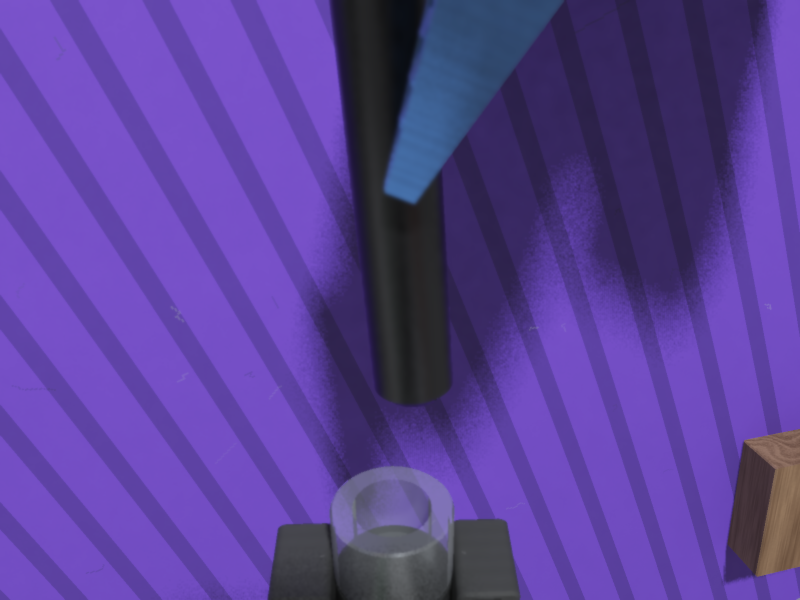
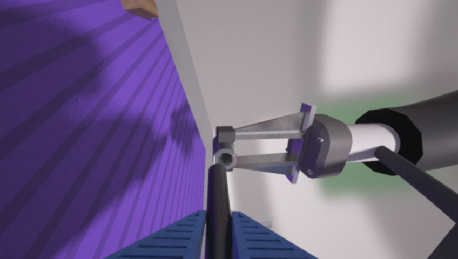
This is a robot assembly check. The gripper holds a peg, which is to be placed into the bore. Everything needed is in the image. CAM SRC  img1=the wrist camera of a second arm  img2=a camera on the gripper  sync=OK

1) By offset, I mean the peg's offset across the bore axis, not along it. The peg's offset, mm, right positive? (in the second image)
-6.6 mm

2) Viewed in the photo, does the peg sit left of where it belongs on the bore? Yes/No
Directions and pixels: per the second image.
Yes

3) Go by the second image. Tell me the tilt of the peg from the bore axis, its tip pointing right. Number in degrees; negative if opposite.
1

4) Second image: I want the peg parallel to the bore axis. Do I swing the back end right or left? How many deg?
1 degree right

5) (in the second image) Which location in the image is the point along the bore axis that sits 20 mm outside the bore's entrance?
[226, 175]

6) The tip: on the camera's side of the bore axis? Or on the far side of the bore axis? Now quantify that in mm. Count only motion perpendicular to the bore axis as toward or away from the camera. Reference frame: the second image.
4.8 mm to the camera's side

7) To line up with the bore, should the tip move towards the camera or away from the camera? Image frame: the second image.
away

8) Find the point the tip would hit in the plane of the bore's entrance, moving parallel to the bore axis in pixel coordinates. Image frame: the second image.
[216, 155]

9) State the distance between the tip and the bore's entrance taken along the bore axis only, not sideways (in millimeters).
18.4

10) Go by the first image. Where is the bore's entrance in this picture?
[391, 506]

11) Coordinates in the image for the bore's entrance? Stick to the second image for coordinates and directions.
[225, 159]

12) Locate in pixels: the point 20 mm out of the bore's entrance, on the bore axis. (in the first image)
[389, 409]

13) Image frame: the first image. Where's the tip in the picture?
[414, 390]

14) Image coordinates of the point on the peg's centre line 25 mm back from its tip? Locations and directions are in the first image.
[402, 250]

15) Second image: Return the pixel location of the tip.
[217, 169]

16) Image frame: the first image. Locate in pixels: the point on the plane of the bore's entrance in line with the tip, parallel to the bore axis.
[414, 476]

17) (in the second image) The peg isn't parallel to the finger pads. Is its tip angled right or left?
left

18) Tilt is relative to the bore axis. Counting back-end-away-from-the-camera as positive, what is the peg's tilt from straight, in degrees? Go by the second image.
4 degrees

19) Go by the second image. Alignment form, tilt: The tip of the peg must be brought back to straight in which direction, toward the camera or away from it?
The tip must be brought back 4° away from the camera.
